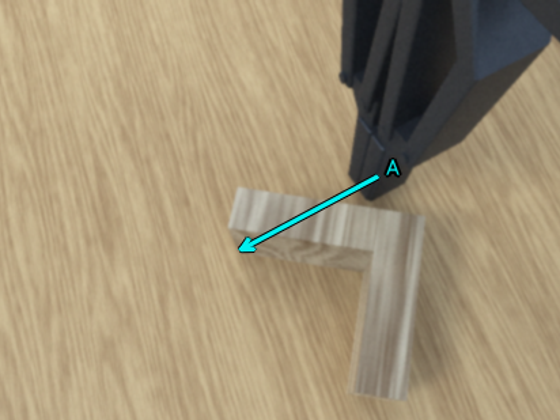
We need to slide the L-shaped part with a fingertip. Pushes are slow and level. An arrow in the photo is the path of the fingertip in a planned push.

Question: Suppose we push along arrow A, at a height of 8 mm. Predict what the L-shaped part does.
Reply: It slides, and turns counterclockwise by about 30° (seen from above).
